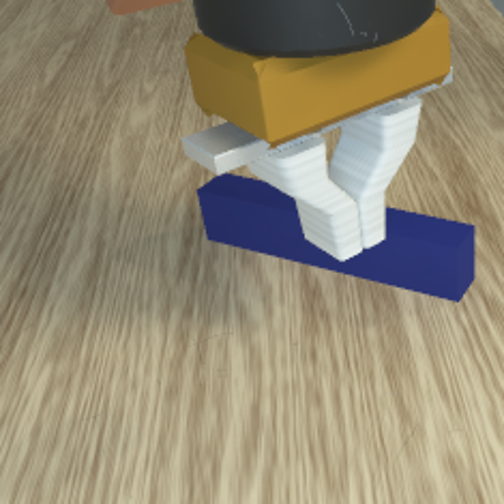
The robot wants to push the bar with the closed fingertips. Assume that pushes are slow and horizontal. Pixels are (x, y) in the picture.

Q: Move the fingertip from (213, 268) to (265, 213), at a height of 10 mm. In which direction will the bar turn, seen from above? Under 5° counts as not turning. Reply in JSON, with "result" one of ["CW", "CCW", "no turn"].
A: {"result": "CW"}
